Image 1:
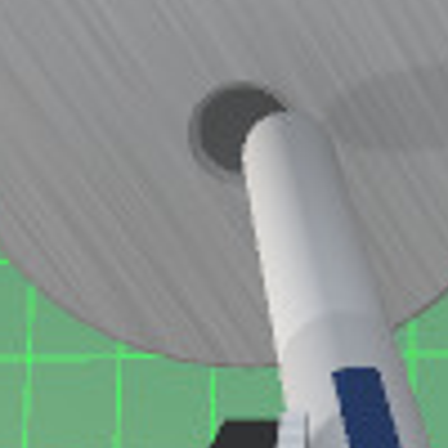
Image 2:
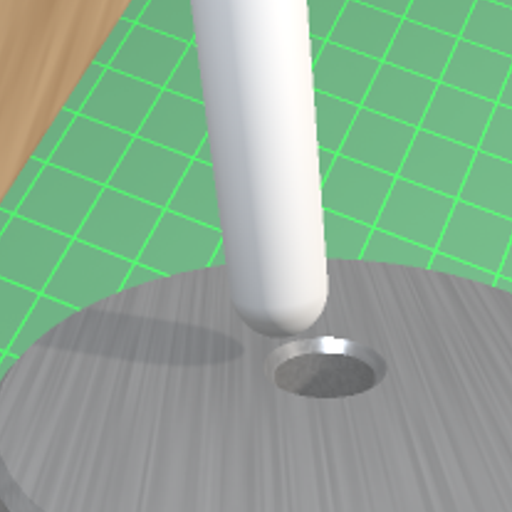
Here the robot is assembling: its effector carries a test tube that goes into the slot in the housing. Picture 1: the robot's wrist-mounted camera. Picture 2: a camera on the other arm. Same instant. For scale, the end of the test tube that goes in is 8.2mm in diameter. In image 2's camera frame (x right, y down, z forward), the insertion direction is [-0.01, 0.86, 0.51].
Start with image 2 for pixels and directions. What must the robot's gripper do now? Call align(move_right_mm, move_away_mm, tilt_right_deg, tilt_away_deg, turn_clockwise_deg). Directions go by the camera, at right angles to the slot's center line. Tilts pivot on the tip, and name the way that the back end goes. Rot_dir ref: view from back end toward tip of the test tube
align(3.6, -0.9, 5, -2, 0)
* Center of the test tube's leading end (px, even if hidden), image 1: (284,139)
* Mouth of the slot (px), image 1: (245,135)
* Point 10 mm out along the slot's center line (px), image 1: (243,179)
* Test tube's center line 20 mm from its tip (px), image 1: (308,236)
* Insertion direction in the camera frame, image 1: [-0.08, -0.42, 0.90]
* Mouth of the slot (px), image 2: (324,366)
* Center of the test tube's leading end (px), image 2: (283,332)
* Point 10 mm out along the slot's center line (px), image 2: (326,257)
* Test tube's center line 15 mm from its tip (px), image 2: (264,155)
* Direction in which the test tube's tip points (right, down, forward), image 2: [0.08, 0.88, 0.48]
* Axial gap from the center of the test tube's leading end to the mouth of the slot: 0.3 cm
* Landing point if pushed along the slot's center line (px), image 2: (283,361)
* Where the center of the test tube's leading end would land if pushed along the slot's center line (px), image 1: (284,127)
